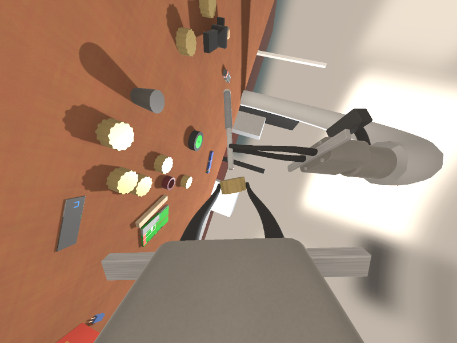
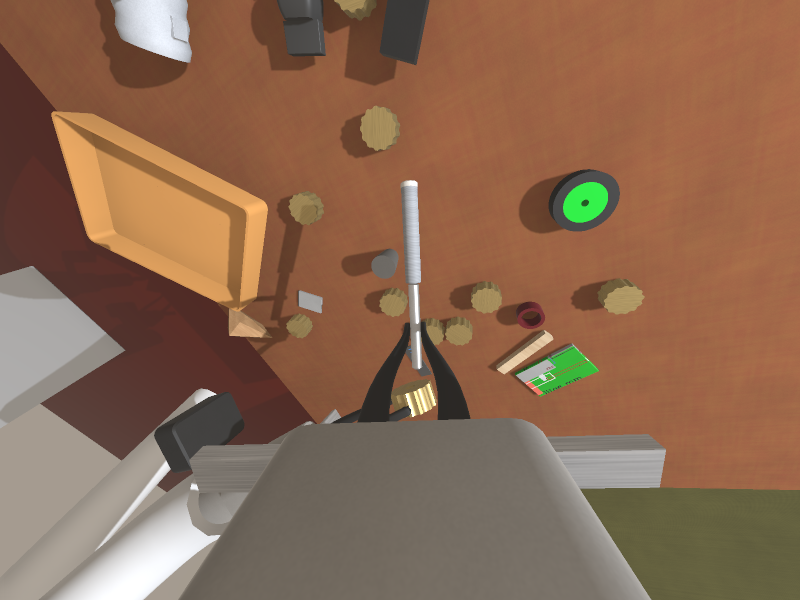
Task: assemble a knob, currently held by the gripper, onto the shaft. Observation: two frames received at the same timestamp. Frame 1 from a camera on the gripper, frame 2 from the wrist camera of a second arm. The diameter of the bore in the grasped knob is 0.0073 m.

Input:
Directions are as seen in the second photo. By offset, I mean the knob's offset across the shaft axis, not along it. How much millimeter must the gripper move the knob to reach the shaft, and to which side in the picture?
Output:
5.7 mm to the right

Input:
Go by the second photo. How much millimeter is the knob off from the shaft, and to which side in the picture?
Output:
5.7 mm to the left

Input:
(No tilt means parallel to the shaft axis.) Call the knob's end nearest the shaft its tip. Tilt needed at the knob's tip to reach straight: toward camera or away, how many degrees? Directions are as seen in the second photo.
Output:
Toward, 12°

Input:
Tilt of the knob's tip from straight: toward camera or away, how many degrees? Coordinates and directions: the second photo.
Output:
Away, 12°

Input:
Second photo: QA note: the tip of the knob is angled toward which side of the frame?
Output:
Left

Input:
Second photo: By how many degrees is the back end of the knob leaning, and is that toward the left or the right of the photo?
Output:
15°, toward the right.
